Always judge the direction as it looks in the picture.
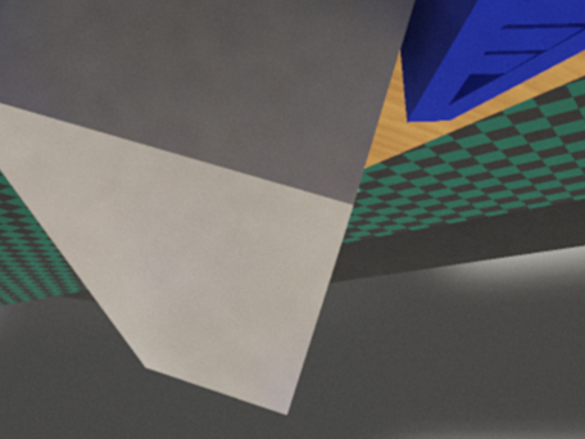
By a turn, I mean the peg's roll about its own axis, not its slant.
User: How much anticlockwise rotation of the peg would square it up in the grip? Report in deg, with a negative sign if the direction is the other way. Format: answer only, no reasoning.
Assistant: 20
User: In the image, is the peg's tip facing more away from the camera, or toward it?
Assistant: Away
